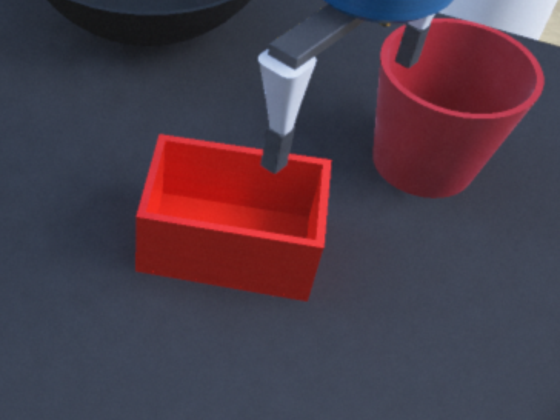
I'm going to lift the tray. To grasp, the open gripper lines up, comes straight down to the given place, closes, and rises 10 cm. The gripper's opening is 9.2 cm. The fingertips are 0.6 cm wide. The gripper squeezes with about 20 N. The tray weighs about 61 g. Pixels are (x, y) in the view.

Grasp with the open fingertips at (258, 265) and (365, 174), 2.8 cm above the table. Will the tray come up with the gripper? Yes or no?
No
